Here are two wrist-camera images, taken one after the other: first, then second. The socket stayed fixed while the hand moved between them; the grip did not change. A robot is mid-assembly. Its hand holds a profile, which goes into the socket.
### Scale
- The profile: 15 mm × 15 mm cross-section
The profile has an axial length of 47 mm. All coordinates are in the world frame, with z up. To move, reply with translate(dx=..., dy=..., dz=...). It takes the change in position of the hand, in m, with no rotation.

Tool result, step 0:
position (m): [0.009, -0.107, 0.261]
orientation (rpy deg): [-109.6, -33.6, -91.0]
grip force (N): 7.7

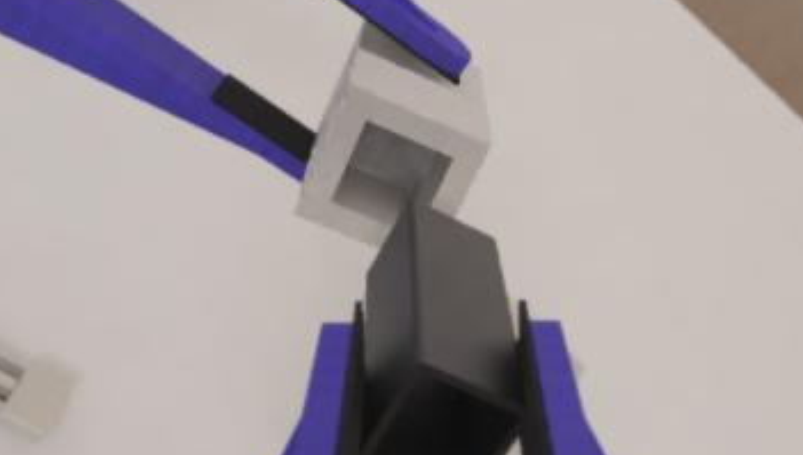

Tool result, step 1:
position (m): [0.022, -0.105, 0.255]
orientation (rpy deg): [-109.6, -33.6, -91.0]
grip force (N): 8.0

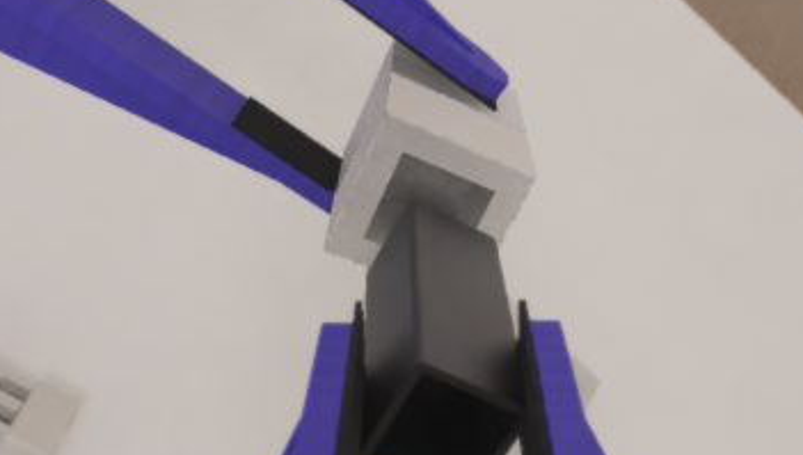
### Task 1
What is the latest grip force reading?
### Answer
8.0 N
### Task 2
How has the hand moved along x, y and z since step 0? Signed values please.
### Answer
[0.013, 0.002, -0.006]
